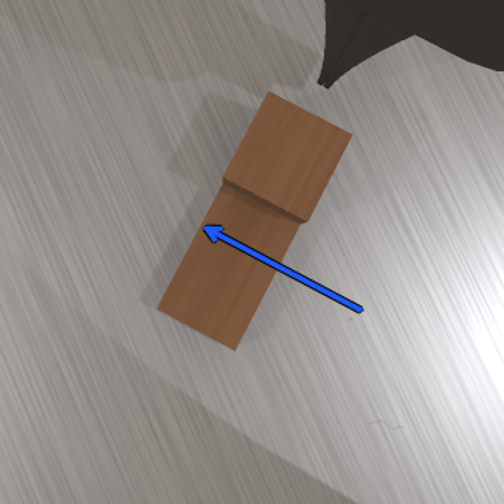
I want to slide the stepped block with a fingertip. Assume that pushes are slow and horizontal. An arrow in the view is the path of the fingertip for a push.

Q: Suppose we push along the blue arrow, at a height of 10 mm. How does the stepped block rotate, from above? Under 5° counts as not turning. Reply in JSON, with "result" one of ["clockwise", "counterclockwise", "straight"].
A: {"result": "clockwise"}
